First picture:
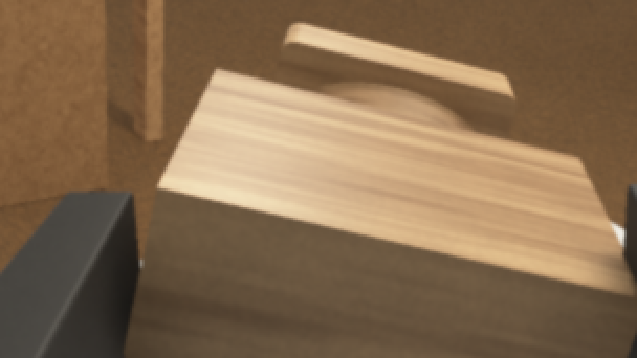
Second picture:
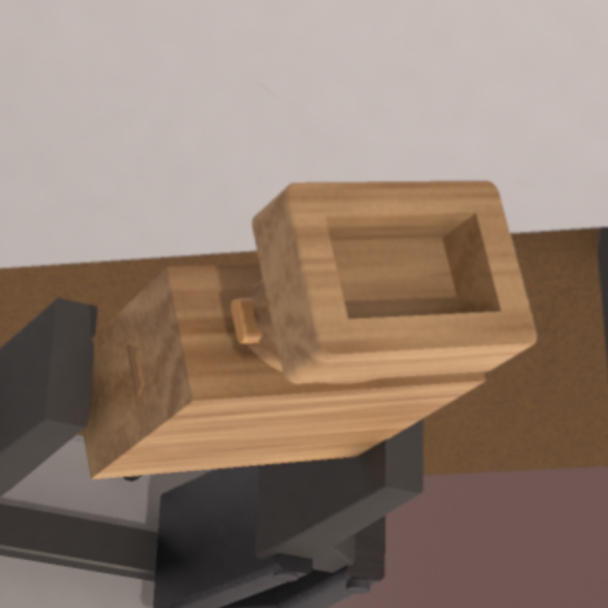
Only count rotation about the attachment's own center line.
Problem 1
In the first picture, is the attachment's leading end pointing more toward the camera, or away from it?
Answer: away
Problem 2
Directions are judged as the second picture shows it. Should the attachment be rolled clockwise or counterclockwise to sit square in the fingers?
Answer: clockwise
